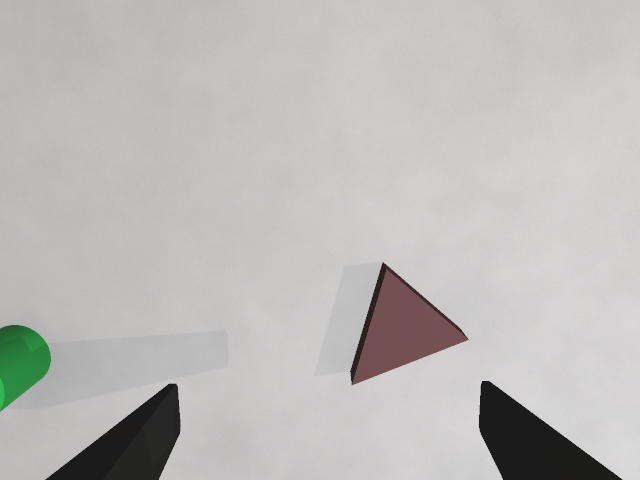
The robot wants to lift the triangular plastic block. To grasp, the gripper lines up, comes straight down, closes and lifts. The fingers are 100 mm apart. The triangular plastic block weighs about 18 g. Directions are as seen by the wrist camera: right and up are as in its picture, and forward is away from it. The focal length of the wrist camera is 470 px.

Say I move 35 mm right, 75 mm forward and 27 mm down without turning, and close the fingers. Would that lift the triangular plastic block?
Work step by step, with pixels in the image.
Open fingertips: (295, 407) and (499, 405)
Their height above the table: 9 mm
Way in: clear.
Between the pads: nothing. They close 6 mm to the side of it.
Answer: No
